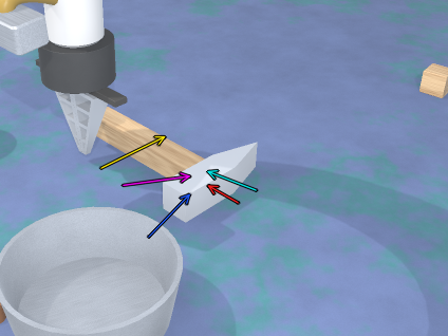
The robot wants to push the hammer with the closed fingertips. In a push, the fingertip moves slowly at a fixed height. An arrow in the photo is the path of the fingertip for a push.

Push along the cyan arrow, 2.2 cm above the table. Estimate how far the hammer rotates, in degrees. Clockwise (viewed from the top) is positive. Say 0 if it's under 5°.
0
